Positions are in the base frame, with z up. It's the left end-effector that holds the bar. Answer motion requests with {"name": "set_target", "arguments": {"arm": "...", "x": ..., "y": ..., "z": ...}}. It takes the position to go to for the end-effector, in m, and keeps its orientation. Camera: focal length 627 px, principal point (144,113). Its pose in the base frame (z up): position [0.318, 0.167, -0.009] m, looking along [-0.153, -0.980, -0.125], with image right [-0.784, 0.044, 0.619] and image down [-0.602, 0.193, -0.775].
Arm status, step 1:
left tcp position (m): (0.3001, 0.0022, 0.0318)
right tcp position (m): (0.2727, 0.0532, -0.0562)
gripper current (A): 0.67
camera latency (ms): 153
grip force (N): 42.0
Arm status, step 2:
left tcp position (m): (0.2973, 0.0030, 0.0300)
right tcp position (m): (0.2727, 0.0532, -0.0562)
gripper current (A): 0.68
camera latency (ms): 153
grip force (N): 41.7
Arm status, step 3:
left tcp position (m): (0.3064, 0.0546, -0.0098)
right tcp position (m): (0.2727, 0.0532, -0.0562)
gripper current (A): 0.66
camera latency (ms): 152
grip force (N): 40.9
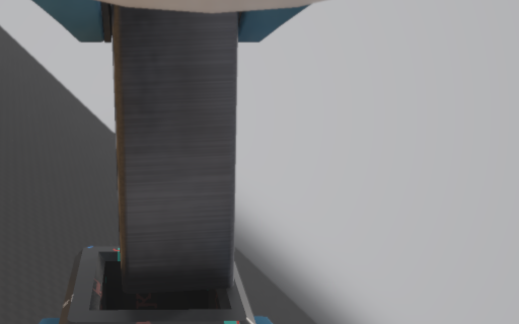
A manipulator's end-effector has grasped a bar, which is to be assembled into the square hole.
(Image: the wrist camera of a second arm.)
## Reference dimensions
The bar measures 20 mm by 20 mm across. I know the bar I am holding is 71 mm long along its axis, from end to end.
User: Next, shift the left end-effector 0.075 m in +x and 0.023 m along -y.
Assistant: {"name": "set_target", "arguments": {"arm": "left", "x": 0.3814, "y": 0.0316, "z": -0.0098}}
